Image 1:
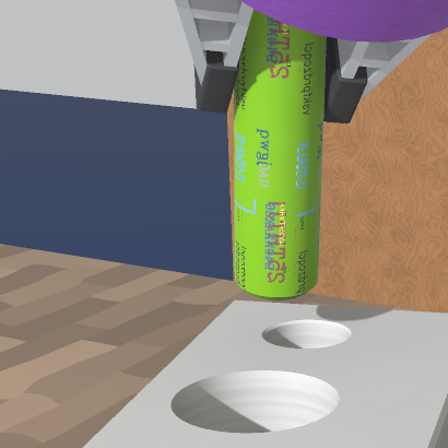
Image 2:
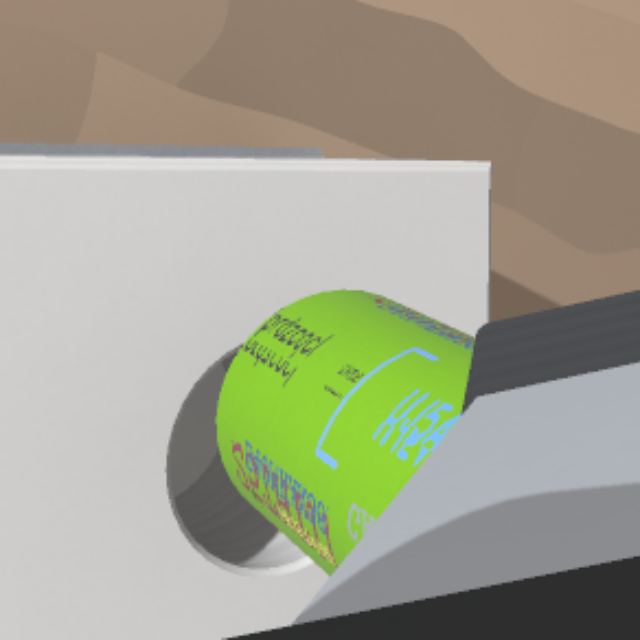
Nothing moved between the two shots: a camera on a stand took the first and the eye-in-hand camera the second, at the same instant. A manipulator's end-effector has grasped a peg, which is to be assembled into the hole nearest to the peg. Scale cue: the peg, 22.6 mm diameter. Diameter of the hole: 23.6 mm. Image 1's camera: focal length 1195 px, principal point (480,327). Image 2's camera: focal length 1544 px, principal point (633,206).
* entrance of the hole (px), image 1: (306,333)
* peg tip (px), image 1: (276,284)
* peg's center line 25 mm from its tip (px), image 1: (277,201)
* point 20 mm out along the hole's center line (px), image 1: (305,265)
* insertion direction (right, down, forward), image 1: [-0.03, 0.95, 0.32]
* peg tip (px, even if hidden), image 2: (329,405)
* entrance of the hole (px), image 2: (280,454)
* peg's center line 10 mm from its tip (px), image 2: (370,431)
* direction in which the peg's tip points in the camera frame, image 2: [-0.52, -0.13, 0.84]
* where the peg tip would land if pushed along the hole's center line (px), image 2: (249,385)
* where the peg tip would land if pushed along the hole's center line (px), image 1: (277,336)

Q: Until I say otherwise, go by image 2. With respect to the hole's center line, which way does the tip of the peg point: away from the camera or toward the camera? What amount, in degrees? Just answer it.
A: 8° away

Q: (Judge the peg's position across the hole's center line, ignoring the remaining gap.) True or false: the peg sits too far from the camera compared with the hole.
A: False

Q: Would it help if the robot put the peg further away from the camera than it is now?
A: Yes

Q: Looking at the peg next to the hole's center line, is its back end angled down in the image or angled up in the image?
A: down

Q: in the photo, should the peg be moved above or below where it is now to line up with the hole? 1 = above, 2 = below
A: 2

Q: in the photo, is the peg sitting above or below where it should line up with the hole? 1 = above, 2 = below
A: 1
